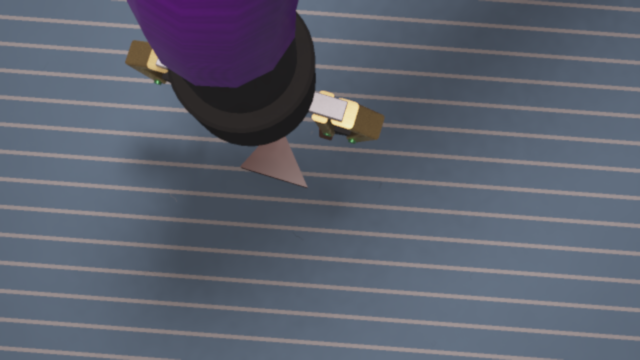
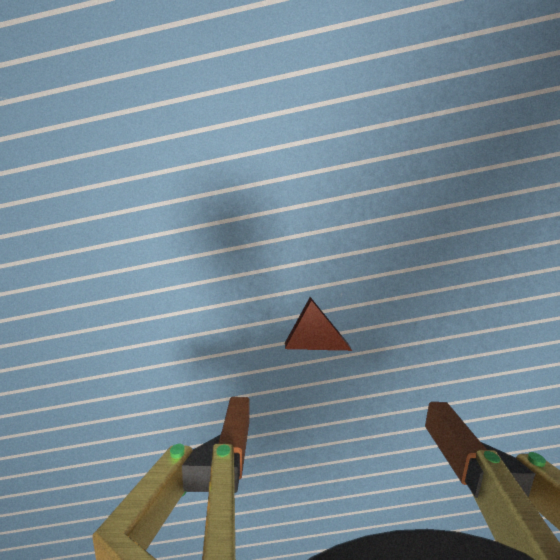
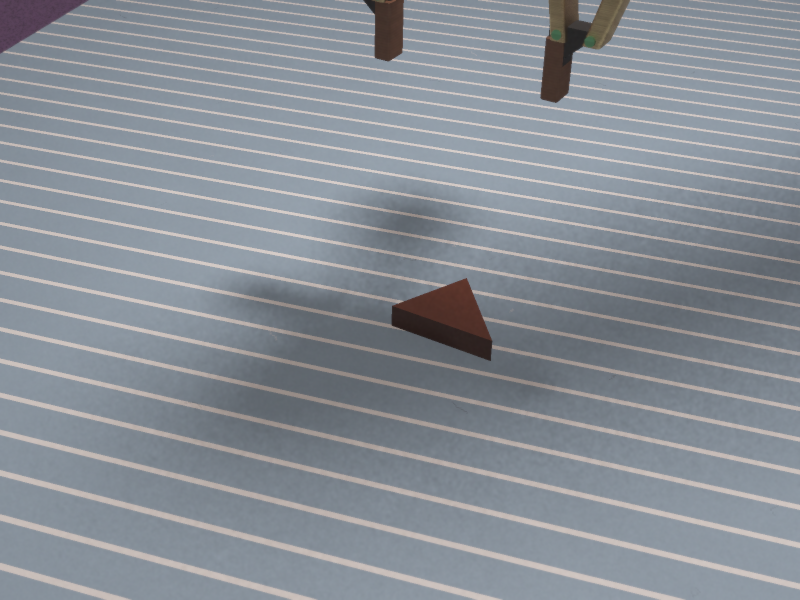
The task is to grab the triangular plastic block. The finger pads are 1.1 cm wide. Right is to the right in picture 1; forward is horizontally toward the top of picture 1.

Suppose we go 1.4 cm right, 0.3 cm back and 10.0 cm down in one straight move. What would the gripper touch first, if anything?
Nothing
